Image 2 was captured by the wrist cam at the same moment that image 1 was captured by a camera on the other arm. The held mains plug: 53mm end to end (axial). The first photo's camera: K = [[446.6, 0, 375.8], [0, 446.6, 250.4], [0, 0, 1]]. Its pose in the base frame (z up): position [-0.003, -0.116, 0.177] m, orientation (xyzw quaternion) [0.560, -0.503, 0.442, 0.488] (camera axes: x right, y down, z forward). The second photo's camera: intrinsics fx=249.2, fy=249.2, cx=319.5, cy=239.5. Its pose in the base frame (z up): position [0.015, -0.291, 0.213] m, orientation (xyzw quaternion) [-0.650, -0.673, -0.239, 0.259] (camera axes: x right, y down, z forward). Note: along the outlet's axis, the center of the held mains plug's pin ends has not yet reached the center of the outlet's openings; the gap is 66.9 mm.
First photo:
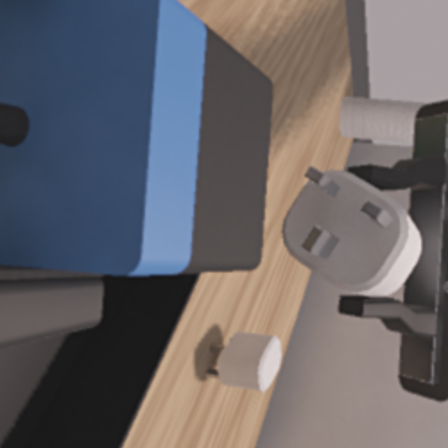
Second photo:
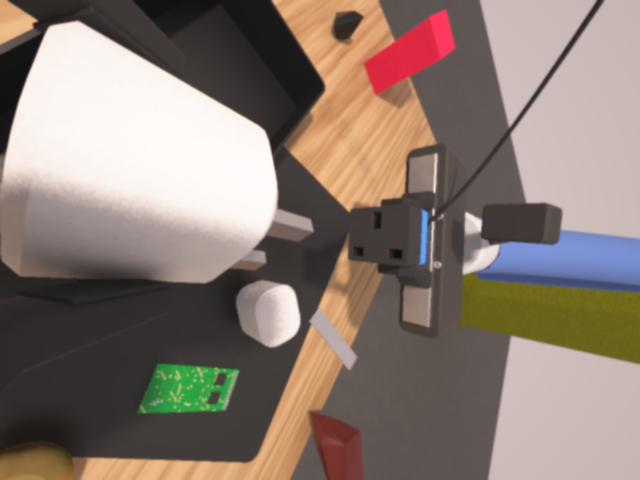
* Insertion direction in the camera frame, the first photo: [-0.24, -0.03, -0.97]
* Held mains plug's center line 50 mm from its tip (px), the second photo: (54, 160)
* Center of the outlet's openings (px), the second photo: (376, 234)
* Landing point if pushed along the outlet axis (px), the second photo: (379, 233)
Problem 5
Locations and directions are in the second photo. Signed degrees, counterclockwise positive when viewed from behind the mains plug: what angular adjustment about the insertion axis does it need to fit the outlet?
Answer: -28
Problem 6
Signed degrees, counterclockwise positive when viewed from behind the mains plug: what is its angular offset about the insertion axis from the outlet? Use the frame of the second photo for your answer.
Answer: +28
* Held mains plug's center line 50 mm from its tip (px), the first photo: (366, 244)
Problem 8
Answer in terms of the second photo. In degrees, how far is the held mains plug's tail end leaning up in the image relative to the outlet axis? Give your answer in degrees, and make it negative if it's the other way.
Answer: 7
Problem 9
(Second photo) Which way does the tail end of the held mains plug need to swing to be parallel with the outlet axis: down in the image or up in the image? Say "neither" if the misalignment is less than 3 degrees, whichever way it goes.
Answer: Down
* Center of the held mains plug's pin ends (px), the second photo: (276, 221)
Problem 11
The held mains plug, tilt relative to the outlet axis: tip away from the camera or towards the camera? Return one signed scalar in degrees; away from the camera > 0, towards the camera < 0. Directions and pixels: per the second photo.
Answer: -1
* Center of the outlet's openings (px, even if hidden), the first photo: (168, 171)
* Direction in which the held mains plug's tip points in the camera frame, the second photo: [0.67, 0.16, 0.72]
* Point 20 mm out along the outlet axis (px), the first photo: (236, 191)
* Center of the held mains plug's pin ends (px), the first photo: (326, 217)
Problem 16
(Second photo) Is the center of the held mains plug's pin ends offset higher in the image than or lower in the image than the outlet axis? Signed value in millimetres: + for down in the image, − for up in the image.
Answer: -1
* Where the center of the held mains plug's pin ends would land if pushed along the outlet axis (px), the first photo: (177, 175)
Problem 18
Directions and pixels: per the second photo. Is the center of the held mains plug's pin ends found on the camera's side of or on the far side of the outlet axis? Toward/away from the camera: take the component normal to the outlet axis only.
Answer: Camera's side
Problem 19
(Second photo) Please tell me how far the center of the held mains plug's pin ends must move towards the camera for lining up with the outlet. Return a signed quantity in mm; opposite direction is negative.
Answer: -2
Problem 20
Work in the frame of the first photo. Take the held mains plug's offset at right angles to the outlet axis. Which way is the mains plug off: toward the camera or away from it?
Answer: Toward the camera, 2 mm.
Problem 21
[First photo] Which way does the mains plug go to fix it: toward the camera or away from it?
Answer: Away from the camera, 2 mm.
